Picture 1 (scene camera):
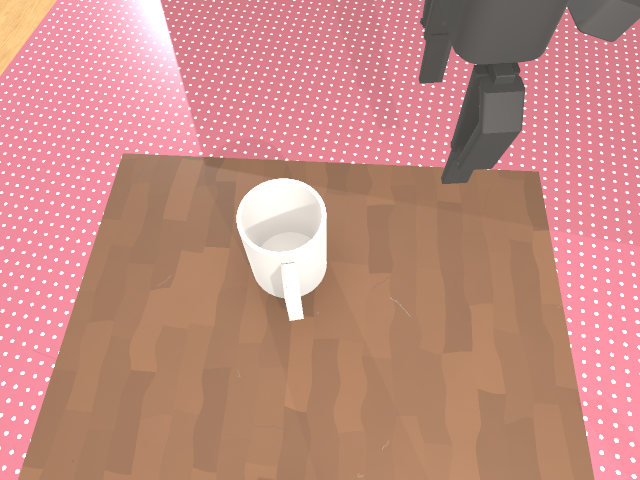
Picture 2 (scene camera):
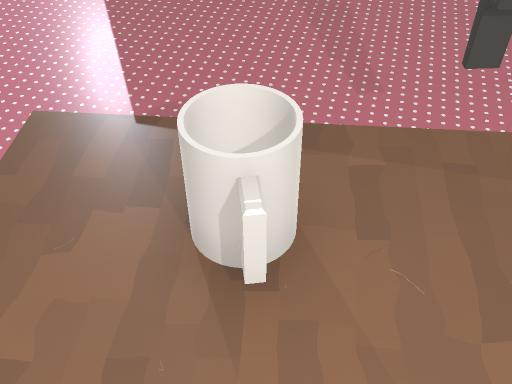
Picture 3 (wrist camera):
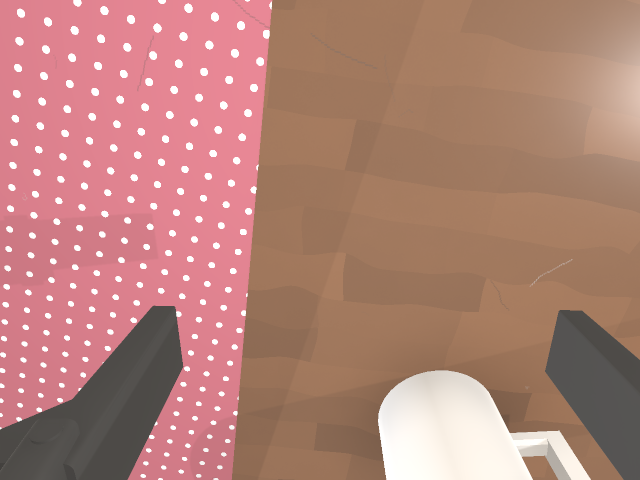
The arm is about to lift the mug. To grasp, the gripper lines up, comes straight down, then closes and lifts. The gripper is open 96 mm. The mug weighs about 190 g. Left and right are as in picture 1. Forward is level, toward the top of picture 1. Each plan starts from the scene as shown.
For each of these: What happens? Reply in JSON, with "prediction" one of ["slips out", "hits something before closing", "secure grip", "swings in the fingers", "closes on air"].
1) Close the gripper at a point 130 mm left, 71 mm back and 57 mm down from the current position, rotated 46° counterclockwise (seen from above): {"prediction": "secure grip"}
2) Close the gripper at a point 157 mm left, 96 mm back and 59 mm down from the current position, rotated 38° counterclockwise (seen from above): {"prediction": "hits something before closing"}
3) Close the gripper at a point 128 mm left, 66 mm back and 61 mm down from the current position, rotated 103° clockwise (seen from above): {"prediction": "secure grip"}
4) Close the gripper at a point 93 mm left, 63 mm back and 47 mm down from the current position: {"prediction": "slips out"}
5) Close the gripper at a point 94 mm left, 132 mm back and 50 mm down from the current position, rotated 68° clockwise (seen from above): {"prediction": "closes on air"}
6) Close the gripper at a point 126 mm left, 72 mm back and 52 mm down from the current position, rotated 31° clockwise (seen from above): {"prediction": "secure grip"}
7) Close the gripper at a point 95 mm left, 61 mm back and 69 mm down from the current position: {"prediction": "slips out"}
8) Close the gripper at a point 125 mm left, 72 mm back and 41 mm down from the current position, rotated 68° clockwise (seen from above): {"prediction": "secure grip"}
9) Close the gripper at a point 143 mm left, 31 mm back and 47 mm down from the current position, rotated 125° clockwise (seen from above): {"prediction": "hits something before closing"}
